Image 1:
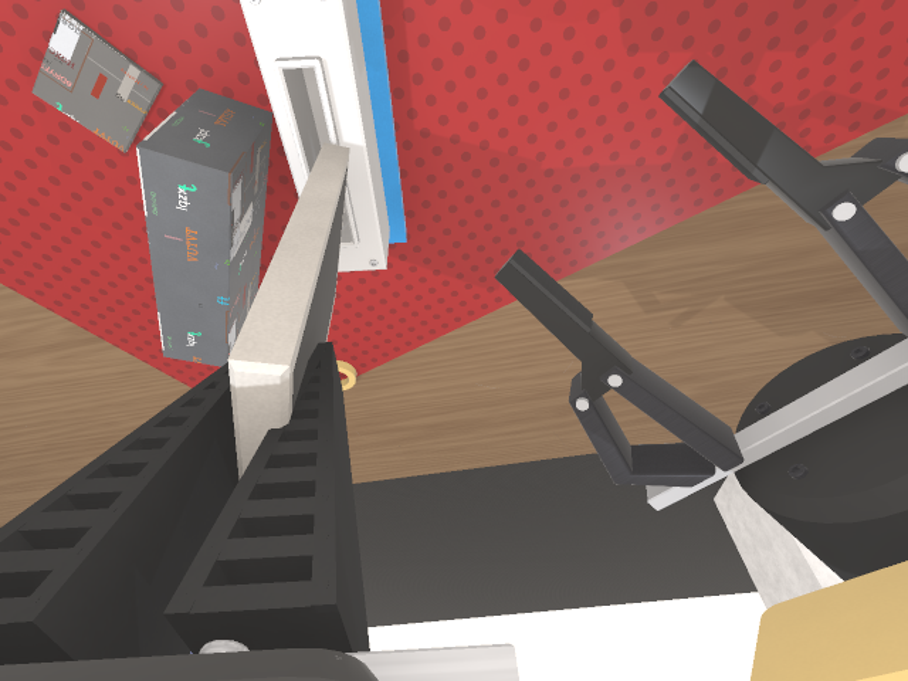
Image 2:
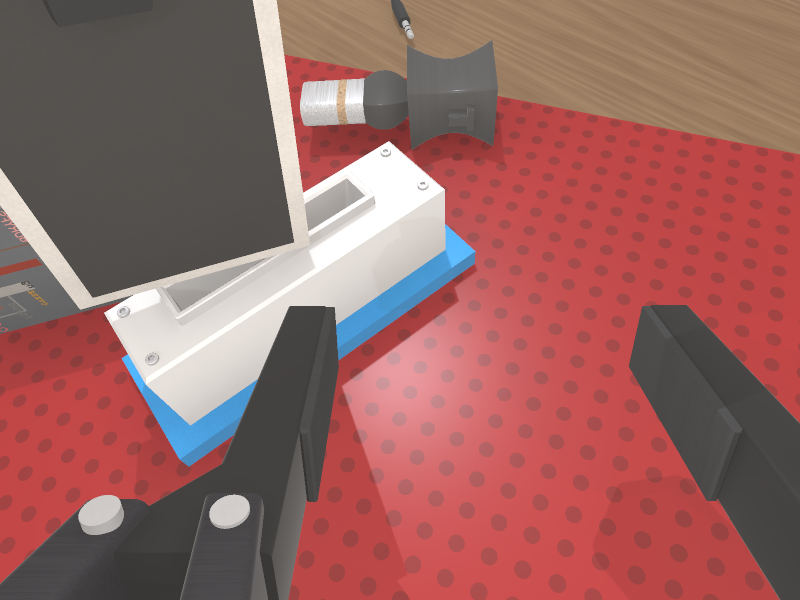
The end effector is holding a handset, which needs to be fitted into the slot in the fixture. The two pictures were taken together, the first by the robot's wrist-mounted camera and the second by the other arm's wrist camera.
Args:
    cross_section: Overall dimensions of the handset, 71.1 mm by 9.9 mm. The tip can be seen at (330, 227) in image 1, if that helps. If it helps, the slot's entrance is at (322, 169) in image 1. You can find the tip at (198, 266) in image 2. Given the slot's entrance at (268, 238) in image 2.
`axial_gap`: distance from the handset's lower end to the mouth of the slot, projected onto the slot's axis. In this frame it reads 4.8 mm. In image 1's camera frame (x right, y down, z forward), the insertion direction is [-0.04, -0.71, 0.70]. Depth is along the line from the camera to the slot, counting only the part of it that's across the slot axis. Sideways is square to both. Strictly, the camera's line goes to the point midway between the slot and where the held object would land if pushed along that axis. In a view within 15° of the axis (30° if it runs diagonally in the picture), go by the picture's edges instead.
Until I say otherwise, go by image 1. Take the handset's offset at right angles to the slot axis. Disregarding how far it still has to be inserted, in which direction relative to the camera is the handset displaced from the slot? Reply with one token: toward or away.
away

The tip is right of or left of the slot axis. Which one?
right

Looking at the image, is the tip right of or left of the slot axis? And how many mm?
right, 9.8 mm

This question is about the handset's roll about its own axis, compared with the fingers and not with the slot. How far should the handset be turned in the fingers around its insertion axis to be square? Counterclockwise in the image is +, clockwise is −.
16°

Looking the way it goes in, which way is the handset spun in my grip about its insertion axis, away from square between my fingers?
Clockwise

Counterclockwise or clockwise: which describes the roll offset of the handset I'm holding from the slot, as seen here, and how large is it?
Clockwise, 16°.

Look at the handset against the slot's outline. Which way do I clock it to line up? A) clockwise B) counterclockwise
B

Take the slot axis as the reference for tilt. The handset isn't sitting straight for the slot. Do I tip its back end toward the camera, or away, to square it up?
Away

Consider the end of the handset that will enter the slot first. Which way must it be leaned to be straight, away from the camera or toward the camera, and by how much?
Toward the camera, 7°

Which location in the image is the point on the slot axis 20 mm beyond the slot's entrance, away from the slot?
(313, 193)

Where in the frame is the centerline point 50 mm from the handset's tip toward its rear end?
(313, 290)

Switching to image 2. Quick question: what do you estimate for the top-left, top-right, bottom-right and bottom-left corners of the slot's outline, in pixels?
(164, 286), (346, 176), (364, 193), (179, 309)

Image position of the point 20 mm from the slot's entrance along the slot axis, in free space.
(251, 198)

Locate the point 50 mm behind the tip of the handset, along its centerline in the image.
(148, 145)

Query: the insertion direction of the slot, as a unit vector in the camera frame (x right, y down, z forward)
[0.07, 0.53, 0.85]

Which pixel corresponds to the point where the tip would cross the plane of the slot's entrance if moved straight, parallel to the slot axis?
(203, 275)

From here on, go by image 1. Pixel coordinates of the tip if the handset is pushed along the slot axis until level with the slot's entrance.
(332, 221)
